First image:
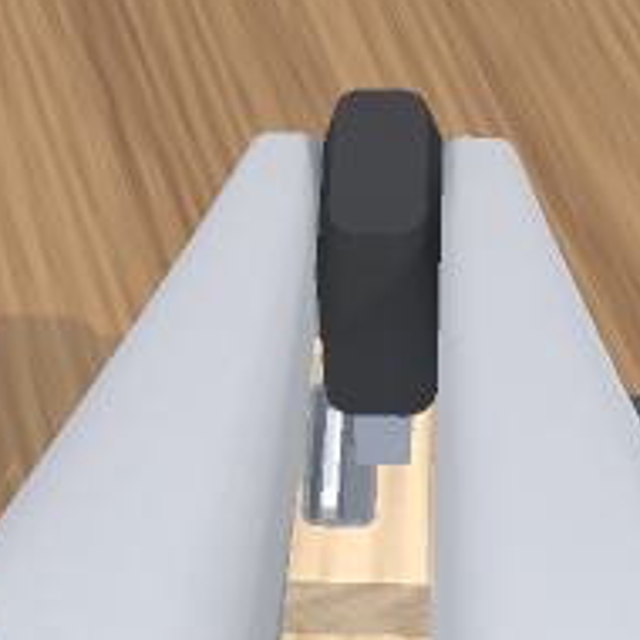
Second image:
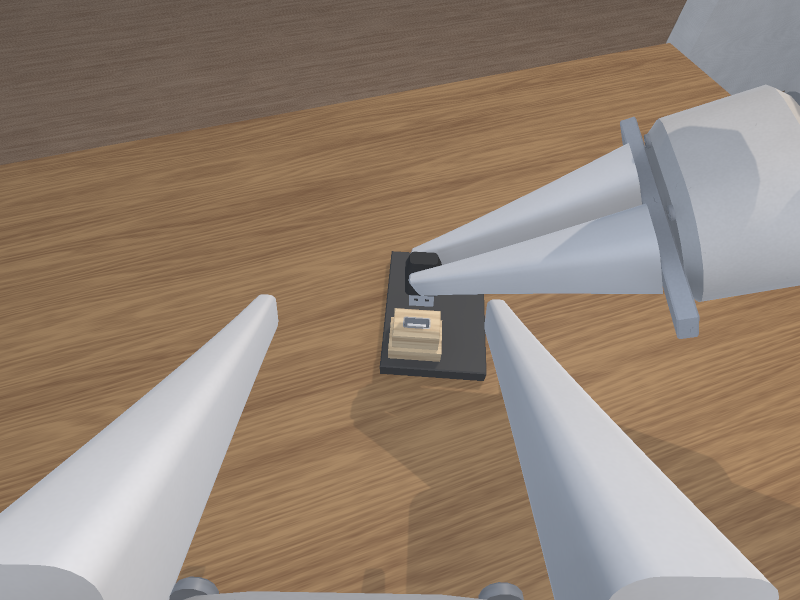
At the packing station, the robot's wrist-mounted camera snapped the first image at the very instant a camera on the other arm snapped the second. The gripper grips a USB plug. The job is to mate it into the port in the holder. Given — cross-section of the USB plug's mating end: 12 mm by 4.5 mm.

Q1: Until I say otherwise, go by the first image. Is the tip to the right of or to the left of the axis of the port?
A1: Right
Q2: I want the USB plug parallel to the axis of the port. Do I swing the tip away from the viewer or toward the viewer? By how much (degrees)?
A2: 1 degree away
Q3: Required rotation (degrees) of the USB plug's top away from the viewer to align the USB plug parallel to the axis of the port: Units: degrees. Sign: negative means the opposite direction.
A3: -1
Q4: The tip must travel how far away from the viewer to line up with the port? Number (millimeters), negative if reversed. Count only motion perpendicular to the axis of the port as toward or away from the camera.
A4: +1.7
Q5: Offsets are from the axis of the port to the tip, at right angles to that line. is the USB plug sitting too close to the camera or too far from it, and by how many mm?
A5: too close to the camera, 1.7 mm
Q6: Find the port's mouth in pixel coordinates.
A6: (341, 453)
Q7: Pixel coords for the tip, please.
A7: (385, 400)
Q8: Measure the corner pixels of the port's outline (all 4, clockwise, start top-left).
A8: (316, 388), (374, 389), (368, 520), (308, 519)
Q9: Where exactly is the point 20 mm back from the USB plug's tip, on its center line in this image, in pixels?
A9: (382, 275)
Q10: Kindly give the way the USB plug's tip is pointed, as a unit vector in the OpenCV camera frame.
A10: [-0.02, 0.57, 0.82]
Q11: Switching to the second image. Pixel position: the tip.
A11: (421, 302)
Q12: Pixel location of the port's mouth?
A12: (416, 322)
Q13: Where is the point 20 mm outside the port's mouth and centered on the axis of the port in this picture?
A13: (418, 301)
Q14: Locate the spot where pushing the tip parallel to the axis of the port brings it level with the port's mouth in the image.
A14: (419, 316)
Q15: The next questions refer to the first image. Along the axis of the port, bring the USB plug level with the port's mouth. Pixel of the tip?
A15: (387, 467)
